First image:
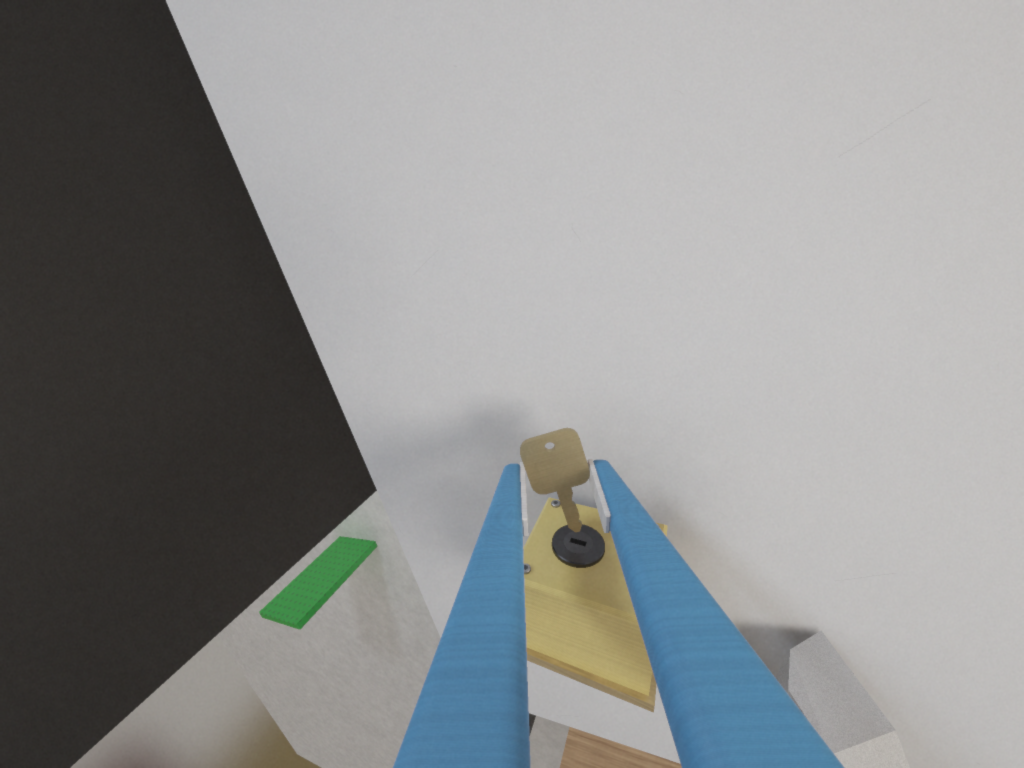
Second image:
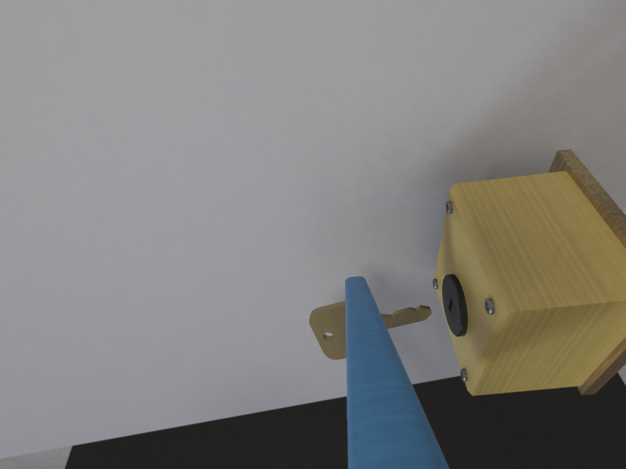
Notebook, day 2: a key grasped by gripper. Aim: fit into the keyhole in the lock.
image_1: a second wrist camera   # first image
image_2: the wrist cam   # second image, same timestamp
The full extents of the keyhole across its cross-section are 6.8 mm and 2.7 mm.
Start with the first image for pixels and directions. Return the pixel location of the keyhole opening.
[578, 542]
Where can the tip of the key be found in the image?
[577, 530]
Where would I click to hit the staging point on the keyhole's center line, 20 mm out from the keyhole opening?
[578, 504]
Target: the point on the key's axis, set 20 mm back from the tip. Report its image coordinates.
[563, 488]
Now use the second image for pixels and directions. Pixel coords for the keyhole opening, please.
[450, 305]
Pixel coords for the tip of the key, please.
[430, 310]
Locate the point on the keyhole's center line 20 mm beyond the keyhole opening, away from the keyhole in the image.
[394, 311]
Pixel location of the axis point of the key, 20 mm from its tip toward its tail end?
[377, 322]
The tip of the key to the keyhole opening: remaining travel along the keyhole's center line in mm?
7.4 mm
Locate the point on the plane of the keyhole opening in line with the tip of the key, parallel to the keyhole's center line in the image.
[451, 307]
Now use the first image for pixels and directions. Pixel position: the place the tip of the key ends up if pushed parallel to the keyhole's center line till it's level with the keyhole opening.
[577, 543]
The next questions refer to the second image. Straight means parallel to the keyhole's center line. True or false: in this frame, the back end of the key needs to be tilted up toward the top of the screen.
True
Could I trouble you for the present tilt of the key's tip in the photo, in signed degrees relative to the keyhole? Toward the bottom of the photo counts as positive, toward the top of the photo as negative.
-7°
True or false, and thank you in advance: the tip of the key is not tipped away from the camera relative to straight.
True
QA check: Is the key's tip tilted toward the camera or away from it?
The tip is tilted 16° toward the camera.
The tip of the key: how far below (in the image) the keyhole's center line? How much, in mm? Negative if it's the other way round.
+0.9
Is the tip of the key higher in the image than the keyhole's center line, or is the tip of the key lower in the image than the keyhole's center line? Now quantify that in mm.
lower, 0.9 mm
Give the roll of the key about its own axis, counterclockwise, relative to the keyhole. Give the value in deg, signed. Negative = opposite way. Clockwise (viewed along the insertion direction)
+23
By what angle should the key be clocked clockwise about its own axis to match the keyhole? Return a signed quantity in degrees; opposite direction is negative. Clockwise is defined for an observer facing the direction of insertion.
+23
